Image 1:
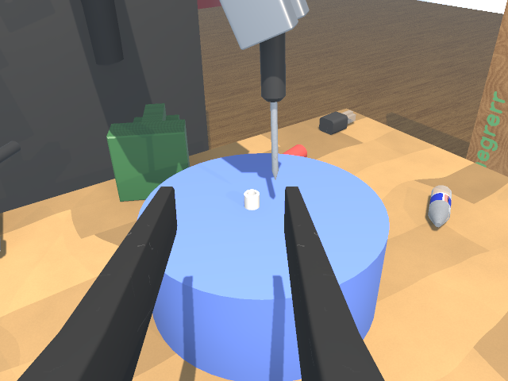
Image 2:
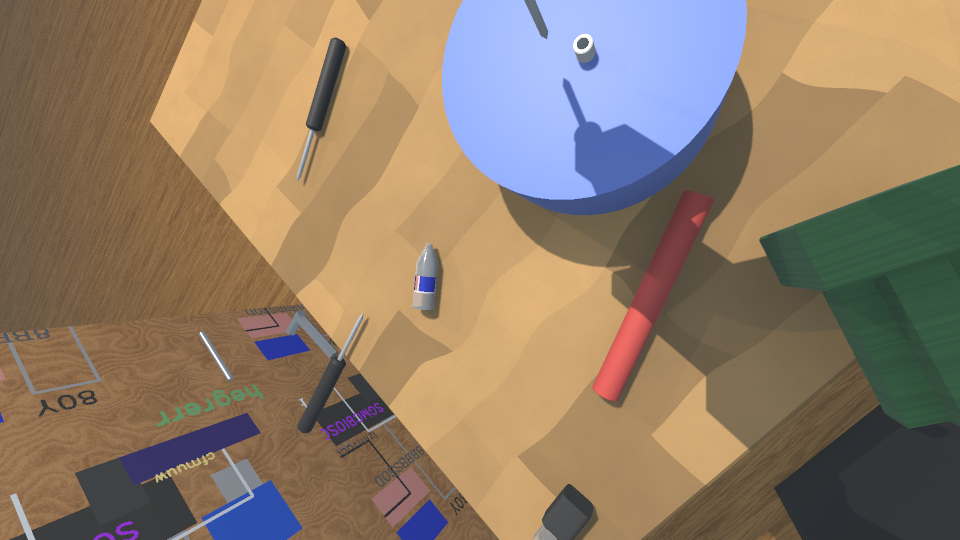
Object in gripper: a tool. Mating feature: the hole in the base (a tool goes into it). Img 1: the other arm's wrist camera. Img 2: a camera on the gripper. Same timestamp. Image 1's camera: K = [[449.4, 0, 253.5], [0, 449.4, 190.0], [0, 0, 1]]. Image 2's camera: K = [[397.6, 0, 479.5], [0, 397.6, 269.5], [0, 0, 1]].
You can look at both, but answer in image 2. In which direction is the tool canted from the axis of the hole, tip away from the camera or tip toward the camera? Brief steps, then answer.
Tip at (546, 38)
20 mm back along its center line: (534, 11)
If it were straight, that would be at (531, 6)
The difference has a component of 5.3 px toward the camera
At about 2.7 px/mm, that's 5.3 / 2.7 = 2.0 mm
Its rear end leans asin(2.0 / 20) = 6° that way, so its tip points away from the camera
=> away
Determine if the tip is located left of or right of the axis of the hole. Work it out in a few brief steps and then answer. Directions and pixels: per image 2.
Tip at (546, 38), hole at (582, 43)
Gap along the axis ≈ 9.3 mm
Pushed straight in, it lands at (552, 50)
Its miss has a component of 31.2 px left
Scale that way ≈ 2.74 px/mm
Offset = 31.2 / 2.74 = 11.4 mm
=> left
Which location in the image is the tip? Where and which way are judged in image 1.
(275, 179)
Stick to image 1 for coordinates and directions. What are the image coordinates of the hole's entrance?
(251, 193)
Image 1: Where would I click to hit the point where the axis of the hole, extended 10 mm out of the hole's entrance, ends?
(251, 175)
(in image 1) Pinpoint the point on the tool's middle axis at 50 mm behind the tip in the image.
(273, 75)
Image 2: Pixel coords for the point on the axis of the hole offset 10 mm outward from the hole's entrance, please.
(578, 29)
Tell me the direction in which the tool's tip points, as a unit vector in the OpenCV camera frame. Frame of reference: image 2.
[0.36, -0.09, 0.93]
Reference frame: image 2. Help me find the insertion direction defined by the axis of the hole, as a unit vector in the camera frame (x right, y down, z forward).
[0.40, 0.00, 0.91]
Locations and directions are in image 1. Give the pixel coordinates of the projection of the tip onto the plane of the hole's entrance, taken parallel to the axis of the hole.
(275, 196)
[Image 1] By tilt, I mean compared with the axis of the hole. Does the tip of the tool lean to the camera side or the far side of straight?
It leans to the camera side, by 6°.
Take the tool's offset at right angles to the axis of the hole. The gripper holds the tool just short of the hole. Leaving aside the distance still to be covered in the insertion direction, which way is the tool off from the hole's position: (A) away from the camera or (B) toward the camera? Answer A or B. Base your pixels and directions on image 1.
B
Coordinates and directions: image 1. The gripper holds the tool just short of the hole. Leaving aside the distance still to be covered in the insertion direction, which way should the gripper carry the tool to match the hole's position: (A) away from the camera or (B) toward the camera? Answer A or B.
A
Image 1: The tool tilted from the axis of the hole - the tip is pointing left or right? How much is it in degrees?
right, 1 degree
